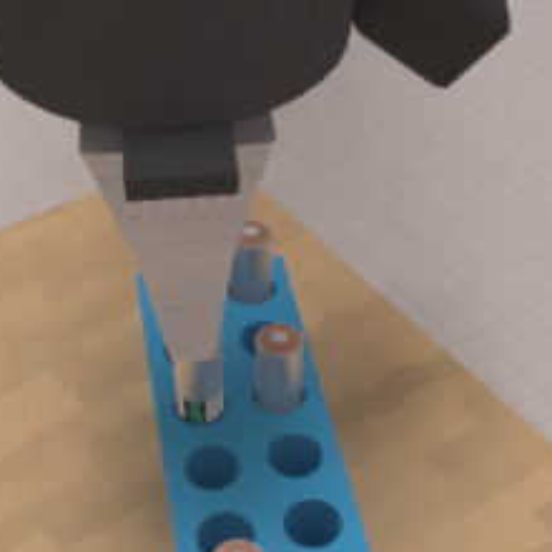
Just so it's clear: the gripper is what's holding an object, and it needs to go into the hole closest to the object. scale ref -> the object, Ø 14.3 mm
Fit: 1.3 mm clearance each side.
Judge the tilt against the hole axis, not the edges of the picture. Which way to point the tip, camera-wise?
Toward the camera.
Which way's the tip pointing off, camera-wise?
Away from the camera.
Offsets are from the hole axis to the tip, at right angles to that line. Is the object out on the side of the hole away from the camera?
No
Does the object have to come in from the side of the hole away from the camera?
No
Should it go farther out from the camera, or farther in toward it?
Farther out from the camera, 3.8 mm.
